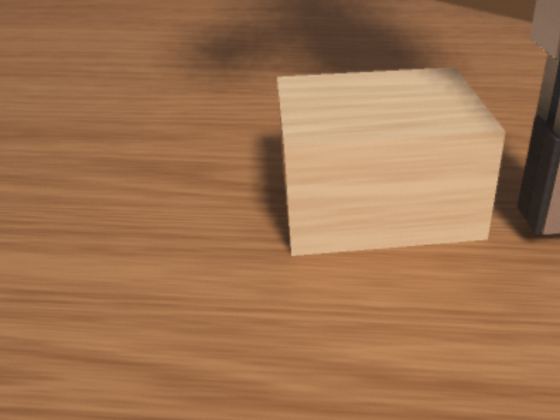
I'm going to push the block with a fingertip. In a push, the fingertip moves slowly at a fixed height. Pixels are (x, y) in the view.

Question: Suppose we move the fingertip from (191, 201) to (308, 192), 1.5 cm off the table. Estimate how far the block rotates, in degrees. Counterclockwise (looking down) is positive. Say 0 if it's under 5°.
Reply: 8
